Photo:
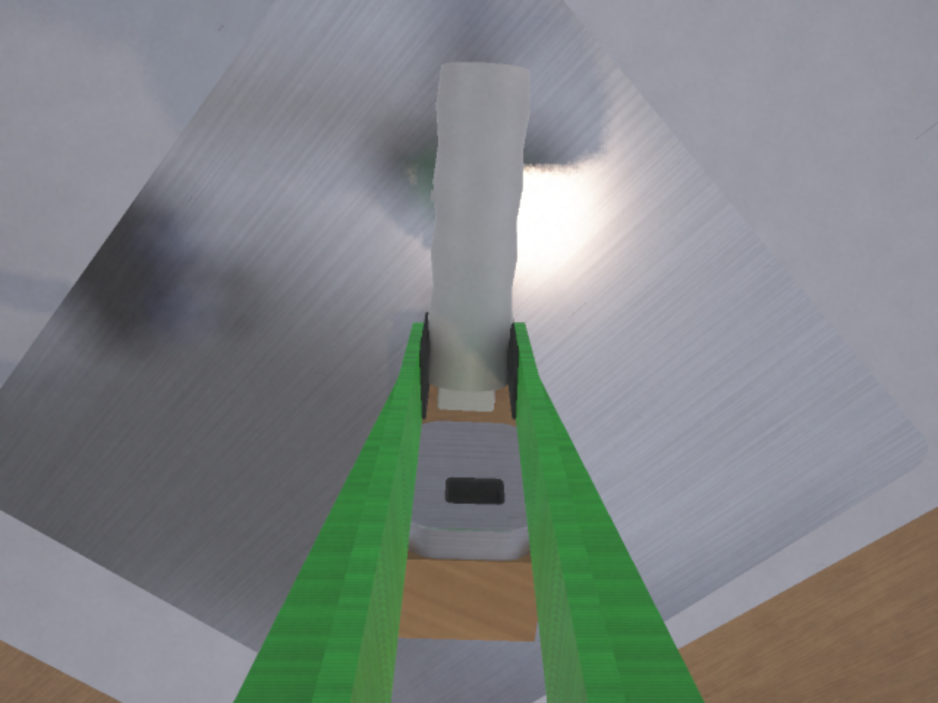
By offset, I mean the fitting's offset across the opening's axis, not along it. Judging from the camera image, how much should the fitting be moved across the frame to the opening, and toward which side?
3.5 mm toward the right
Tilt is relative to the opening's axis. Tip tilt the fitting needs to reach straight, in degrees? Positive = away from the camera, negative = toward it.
+9°
